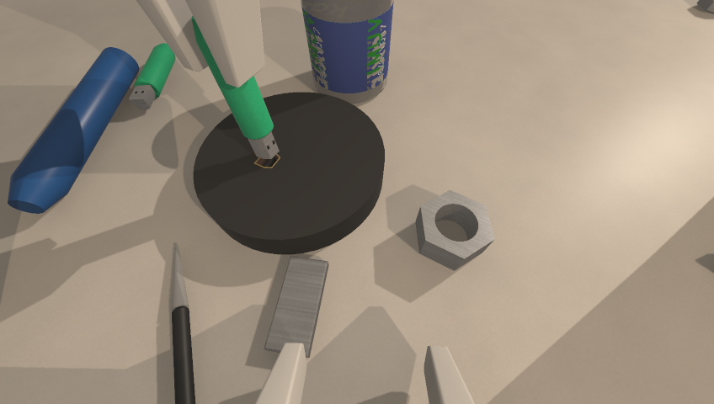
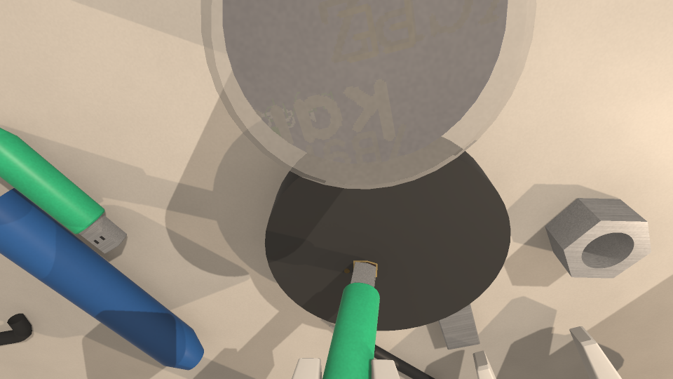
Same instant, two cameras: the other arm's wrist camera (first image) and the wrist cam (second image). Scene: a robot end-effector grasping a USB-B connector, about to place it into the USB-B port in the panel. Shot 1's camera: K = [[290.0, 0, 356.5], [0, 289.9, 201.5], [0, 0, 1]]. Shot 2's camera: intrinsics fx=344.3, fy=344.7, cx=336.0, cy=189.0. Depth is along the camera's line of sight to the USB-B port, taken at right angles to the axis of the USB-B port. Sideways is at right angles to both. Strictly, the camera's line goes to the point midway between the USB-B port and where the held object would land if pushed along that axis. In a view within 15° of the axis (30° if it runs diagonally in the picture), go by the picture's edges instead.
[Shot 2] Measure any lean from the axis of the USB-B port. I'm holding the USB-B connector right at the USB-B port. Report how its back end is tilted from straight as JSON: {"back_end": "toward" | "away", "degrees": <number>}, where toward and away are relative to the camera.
{"back_end": "toward", "degrees": 5}
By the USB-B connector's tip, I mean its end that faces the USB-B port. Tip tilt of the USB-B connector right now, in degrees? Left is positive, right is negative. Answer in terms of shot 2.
-9°
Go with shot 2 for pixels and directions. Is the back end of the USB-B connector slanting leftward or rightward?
It slants leftward.
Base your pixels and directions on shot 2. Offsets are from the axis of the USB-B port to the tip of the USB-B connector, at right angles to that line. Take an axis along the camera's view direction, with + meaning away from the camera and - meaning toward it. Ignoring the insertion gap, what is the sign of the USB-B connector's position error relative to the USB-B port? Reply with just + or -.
-
